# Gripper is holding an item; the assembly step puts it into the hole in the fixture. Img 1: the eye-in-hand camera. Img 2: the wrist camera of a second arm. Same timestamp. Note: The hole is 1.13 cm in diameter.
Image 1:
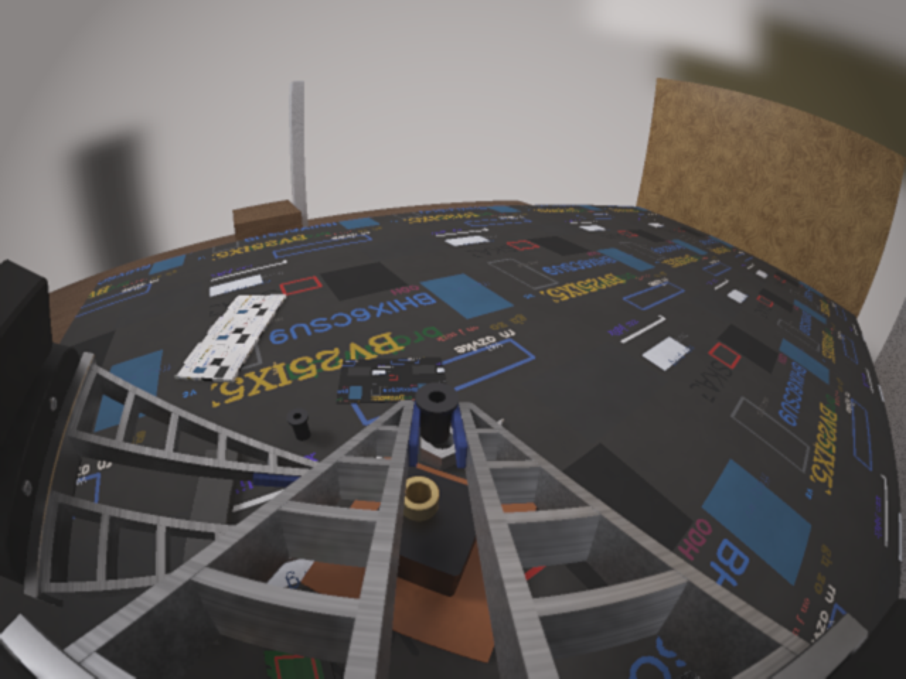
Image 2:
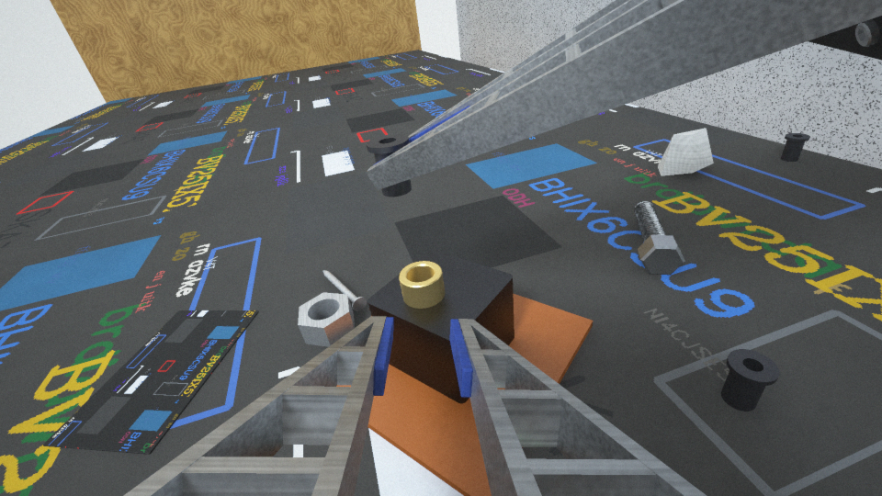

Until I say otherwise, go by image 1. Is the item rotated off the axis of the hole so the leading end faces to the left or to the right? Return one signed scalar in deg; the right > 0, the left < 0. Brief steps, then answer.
Leading end at (435, 433)
10 mm back along its center line: (436, 414)
If it were straight, that would be at (436, 414)
The difference has a component of 0.0 px to the right
At about 2.81 px/mm, that's 0.0 / 2.81 = 0.0 mm
Its upper end leans asin(0.0 / 10) = 0° that way
=> 0
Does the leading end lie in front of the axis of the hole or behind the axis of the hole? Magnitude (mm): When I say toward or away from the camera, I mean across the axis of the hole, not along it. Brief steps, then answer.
Image 1: leading end at (435, 433), hole at (418, 492)
Image 2: leading end at (397, 190), hole at (420, 272)
Let g be the gap along the axis, d the offset away from image 1's camera, and s the offset to the right in image 1
s ≈ 6.0 mm
In image 1 it looks 22.3 mm out along the axis: 0.53 g + 0.85 d - 0.03 s = 22.3
In image 2 it looks 31.7 mm out along the axis: 0.82 g + 0.23 d + 0.53 s = 31.7
Solving: g = 33.2 mm, d = 5.8 mm
=> Behind, 5.8 mm
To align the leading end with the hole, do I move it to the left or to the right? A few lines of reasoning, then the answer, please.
Leading end at (435, 433), hole at (418, 492)
Gap along the axis ≈ 33.3 mm
Pushed straight in, it lands at (432, 481)
Its miss has a component of 13.7 px to the right
Scale that way ≈ 2.29 px/mm
Offset = 13.7 / 2.29 = 6.0 mm
=> Left
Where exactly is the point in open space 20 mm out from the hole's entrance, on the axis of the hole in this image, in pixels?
(418, 465)
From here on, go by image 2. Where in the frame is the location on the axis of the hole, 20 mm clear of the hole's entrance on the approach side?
(412, 229)
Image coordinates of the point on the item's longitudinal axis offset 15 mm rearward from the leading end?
(389, 151)
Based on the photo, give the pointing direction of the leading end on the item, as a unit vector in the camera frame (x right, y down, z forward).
[0.12, 0.84, 0.53]
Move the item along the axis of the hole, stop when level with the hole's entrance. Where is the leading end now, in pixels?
(411, 263)
